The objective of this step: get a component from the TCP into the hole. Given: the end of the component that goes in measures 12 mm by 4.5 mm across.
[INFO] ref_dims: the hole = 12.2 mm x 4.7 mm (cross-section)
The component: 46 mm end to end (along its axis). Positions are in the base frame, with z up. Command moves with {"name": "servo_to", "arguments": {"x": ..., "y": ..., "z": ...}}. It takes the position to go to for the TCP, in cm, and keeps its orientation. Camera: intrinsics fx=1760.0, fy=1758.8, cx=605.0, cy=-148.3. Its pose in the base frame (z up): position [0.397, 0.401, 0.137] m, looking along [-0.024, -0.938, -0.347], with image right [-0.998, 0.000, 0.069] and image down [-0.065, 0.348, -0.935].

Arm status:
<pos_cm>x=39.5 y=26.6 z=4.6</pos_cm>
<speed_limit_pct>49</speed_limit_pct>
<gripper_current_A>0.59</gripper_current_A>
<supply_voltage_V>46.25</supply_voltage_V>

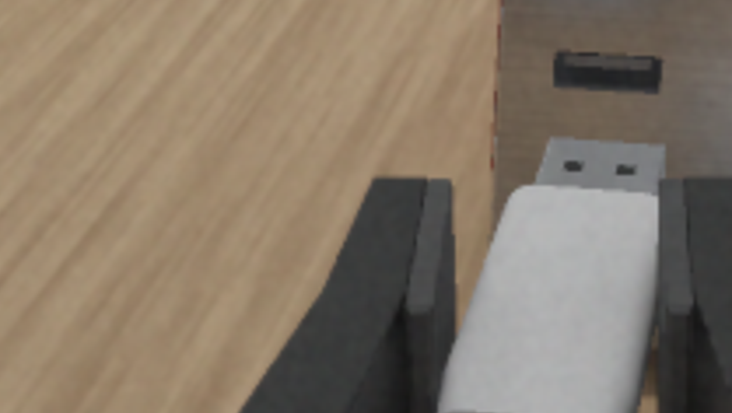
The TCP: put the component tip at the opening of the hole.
{"name": "servo_to", "arguments": {"x": 39.5, "y": 24.7, "z": 4.6}}
